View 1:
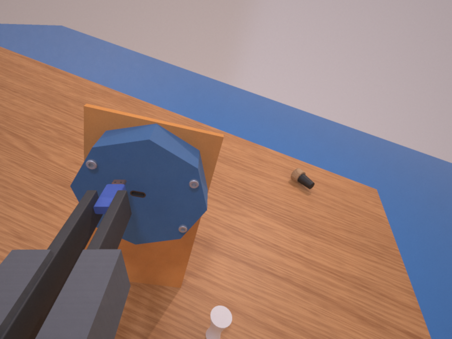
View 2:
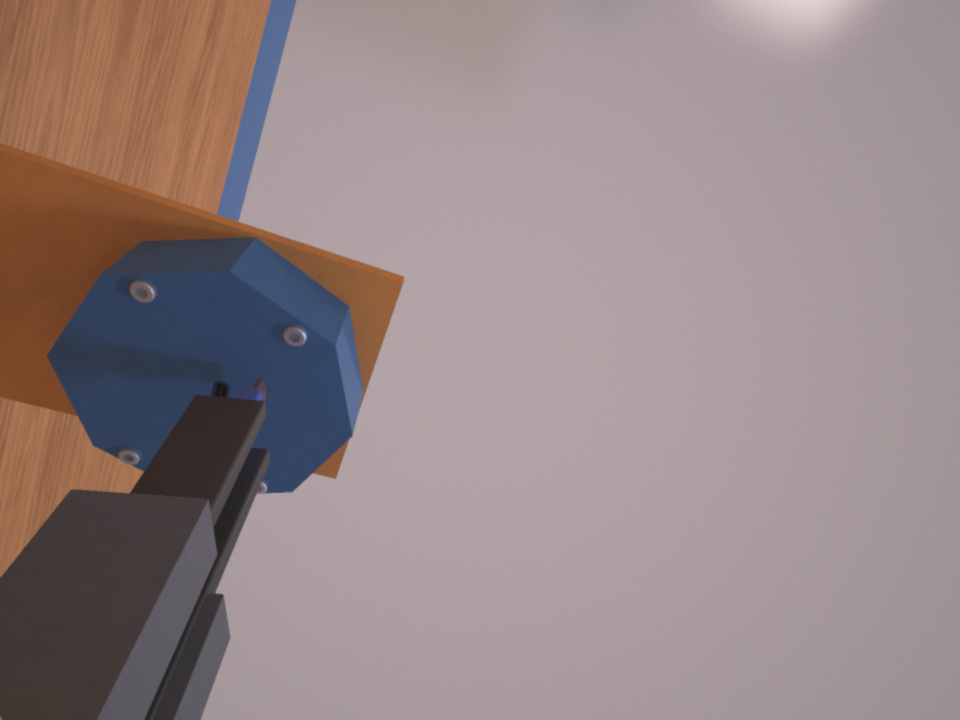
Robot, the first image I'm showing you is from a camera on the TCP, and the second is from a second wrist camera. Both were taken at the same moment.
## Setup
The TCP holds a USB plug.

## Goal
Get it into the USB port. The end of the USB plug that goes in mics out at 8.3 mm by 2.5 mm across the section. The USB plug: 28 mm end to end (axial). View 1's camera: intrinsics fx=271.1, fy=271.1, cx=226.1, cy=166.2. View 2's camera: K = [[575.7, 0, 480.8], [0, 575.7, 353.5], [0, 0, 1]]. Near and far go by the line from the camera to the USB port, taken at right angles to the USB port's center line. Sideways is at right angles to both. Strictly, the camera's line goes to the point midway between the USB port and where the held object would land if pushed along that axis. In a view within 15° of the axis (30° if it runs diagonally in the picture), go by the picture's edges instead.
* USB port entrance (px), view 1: [137, 194]
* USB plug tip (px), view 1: [120, 180]
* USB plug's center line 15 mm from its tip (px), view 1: [112, 195]
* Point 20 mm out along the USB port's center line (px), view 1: [130, 213]
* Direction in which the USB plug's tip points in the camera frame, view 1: [-0.03, -0.53, 0.85]
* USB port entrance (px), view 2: [220, 394]
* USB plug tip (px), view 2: [261, 389]
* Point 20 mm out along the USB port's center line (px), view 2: [195, 436]
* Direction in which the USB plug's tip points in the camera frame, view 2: [-0.03, -0.53, 0.85]
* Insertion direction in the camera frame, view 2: [-0.03, -0.54, 0.84]
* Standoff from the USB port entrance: 6 mm
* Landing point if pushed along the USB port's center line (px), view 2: [266, 378]
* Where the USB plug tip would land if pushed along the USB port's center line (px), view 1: [122, 176]

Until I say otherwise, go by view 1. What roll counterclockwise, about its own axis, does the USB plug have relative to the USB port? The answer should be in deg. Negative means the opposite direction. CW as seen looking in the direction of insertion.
13

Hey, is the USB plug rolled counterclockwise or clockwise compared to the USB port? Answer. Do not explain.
Counterclockwise

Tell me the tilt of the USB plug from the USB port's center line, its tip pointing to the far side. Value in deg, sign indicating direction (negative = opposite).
-1

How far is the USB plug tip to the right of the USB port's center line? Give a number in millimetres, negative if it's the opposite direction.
-14

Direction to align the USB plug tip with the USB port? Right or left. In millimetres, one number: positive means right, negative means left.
14

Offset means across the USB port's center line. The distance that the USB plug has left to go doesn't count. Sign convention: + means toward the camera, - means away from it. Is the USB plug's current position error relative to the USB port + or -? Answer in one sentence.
The error is +.
